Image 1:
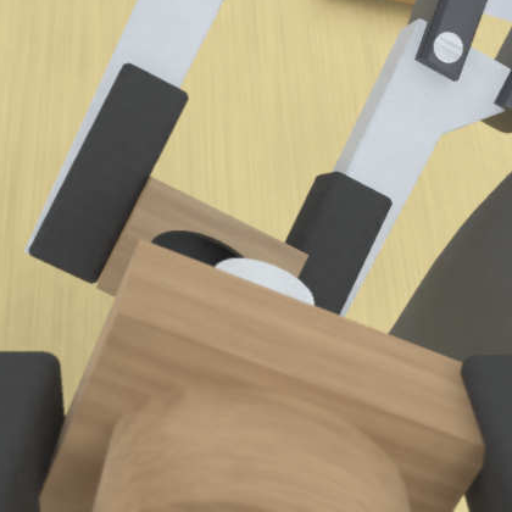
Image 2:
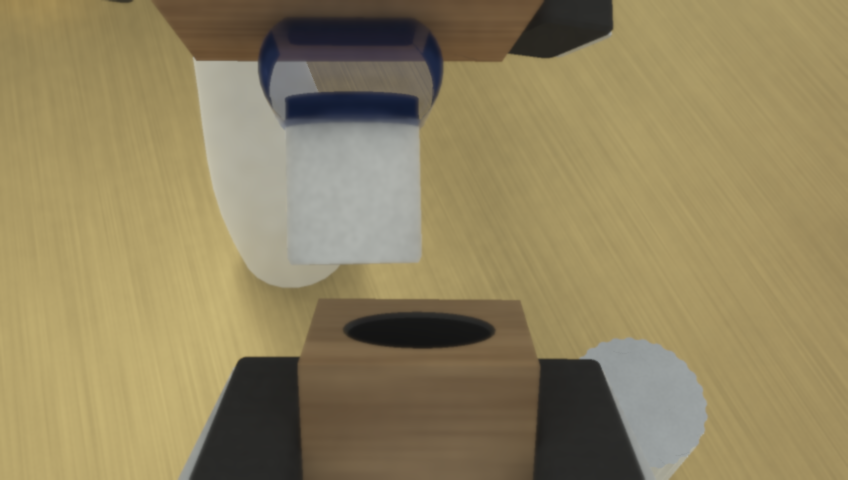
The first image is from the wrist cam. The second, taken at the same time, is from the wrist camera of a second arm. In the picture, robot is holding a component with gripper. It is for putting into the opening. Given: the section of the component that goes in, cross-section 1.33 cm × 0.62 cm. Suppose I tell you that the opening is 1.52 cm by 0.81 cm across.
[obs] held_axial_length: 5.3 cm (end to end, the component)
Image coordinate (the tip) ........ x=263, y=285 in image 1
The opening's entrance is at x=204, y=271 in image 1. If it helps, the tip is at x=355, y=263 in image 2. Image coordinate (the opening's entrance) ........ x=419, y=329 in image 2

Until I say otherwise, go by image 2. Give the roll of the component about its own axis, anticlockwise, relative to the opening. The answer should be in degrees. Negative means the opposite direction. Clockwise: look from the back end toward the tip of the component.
5
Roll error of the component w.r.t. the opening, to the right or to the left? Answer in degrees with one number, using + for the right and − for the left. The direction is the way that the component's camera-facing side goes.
5
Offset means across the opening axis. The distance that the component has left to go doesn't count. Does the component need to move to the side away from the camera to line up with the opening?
Yes
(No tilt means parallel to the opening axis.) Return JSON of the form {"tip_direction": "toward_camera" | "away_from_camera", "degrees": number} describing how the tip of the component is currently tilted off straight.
{"tip_direction": "toward_camera", "degrees": 21}
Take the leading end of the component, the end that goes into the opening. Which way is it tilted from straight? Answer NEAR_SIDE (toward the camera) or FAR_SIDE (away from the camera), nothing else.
NEAR_SIDE
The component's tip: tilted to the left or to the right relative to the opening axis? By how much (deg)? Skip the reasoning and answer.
Right, 1°
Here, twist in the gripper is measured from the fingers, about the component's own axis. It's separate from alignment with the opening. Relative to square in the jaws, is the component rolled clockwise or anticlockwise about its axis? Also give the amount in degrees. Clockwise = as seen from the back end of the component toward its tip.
Clockwise, 23°
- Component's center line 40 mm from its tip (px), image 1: x=261, y=496
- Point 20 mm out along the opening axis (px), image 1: x=218, y=291
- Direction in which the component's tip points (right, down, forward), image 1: [-0.03, -0.39, 0.92]
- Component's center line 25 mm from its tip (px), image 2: x=350, y=16
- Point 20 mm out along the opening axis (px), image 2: x=420, y=143
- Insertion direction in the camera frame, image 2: [-0.01, 0.95, 0.33]
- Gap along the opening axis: 8.2 mm
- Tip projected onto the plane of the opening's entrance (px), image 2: x=356, y=338
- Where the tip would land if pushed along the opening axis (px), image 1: x=255, y=277
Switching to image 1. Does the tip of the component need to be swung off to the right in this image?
No.
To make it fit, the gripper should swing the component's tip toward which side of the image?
Left
